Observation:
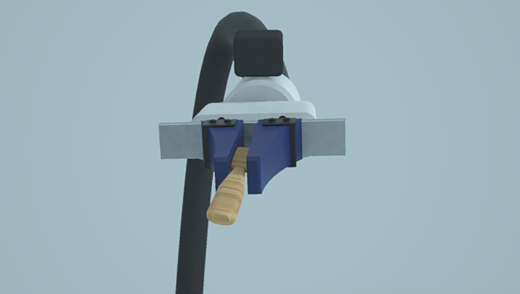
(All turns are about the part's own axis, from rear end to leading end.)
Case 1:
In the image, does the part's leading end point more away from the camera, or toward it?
toward
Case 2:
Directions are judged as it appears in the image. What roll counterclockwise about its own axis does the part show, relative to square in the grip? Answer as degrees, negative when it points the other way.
-13
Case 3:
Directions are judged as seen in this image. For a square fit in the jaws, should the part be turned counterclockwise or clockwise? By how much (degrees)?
counterclockwise, 13°
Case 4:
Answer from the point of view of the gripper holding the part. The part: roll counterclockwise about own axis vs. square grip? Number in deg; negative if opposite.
13
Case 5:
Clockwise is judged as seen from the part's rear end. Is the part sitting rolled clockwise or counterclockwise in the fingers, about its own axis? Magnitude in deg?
counterclockwise, 13°
